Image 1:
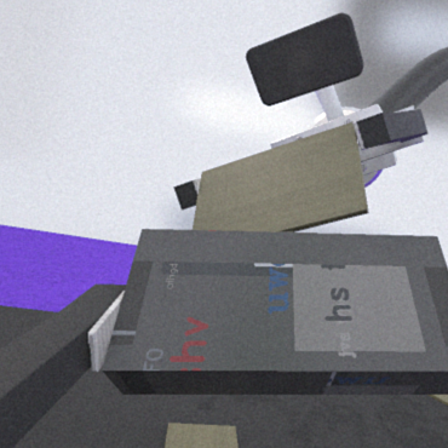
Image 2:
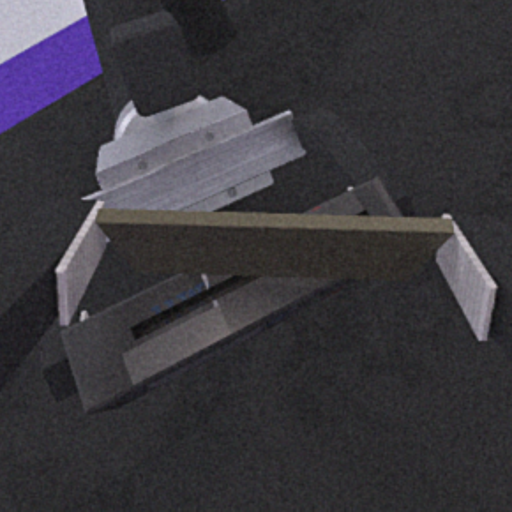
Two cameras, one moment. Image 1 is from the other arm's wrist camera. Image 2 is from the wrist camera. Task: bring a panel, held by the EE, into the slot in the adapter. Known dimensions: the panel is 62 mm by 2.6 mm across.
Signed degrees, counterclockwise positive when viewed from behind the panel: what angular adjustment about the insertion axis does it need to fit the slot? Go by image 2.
+28.1

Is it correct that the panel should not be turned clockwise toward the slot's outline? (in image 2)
Yes

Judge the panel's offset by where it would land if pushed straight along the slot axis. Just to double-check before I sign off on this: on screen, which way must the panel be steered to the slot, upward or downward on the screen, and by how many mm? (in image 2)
Upward, 1 mm

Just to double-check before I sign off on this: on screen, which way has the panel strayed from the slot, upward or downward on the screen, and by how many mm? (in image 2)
Downward, 1 mm

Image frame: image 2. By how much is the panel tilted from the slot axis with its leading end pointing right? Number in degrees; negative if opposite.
2.0

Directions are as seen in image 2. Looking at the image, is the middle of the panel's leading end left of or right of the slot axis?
right

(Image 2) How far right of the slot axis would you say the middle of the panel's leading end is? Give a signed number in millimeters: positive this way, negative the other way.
3

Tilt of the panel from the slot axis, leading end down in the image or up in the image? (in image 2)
down

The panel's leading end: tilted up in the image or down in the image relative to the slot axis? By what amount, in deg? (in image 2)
3.3° down

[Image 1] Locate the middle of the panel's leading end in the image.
(271,235)

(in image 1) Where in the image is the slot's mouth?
(280,245)

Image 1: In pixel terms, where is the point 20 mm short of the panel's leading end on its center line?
(273,186)

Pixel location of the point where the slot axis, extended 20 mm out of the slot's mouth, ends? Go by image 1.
(280,196)

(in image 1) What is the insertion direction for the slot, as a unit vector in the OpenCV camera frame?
[0.02, 0.76, -0.65]

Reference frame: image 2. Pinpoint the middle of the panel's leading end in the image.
(271,271)

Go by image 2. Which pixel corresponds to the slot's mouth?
(257,271)

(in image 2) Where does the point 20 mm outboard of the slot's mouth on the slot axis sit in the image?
(259,254)

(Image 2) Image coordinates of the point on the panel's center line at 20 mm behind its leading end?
(272,247)

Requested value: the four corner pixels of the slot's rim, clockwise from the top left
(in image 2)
(130,327), (365,209), (372,220), (134,340)

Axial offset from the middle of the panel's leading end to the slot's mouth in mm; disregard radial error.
5 mm

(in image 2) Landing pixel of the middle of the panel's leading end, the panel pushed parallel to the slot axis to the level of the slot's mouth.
(270,275)

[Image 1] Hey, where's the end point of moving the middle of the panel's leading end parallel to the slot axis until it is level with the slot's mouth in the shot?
(271,249)

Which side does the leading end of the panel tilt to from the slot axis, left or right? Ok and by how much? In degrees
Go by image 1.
0.5° left

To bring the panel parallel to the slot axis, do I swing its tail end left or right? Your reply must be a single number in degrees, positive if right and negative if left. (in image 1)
-0.5

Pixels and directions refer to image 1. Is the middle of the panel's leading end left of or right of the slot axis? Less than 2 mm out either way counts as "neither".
left
